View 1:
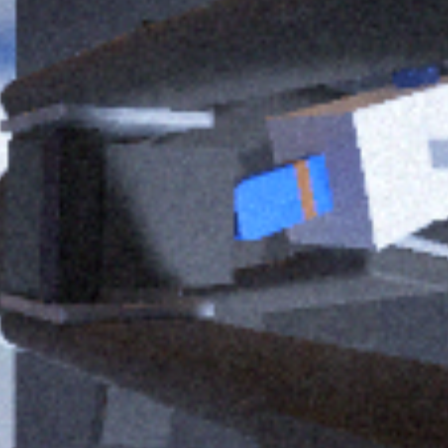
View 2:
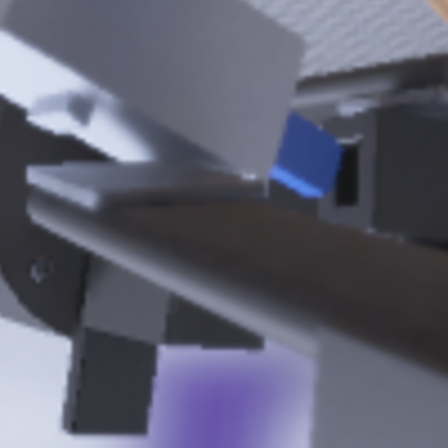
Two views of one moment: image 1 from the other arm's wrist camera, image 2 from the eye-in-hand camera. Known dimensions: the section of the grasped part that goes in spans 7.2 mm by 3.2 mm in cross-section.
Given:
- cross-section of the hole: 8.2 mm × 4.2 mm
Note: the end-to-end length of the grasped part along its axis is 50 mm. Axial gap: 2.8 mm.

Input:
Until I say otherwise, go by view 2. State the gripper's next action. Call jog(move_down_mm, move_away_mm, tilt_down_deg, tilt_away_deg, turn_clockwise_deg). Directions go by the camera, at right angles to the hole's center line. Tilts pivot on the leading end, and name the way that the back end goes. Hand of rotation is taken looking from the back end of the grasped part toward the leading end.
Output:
jog(-0.1, 0.0, 16, 3, -1)

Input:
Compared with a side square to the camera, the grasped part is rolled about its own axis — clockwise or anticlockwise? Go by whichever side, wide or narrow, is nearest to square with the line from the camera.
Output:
anticlockwise

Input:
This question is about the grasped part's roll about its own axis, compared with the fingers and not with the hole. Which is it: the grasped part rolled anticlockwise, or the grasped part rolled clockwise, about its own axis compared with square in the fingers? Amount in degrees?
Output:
Can't tell exactly from this view: probably between 5° clockwise and 24° anticlockwise. A closer look or another angle would help.
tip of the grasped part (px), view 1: [230, 214]
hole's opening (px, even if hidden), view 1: [210, 213]
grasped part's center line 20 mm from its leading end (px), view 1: [341, 173]
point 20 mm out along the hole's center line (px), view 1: [338, 213]
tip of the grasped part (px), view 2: [329, 171]
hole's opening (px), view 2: [346, 173]
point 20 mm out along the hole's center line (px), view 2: [215, 151]
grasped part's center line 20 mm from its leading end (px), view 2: [213, 102]
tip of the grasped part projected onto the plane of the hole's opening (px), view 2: [346, 174]
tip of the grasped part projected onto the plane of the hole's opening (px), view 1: [211, 214]
